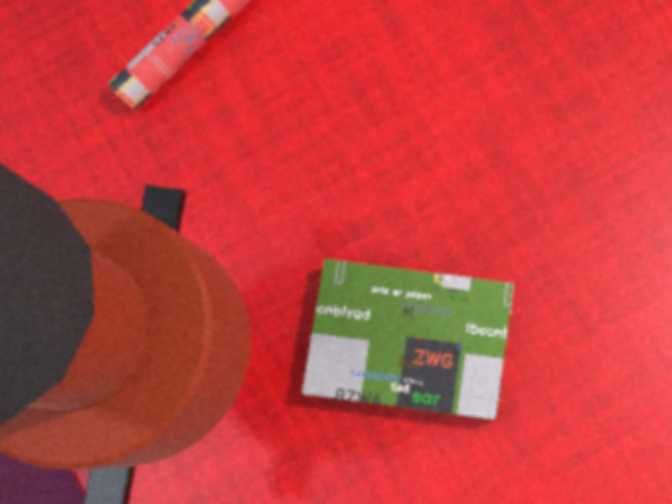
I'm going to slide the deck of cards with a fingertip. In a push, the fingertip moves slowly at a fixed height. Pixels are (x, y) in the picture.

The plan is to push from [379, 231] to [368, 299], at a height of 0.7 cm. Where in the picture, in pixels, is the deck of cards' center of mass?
[410, 340]

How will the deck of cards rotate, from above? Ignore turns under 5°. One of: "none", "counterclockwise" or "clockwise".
counterclockwise
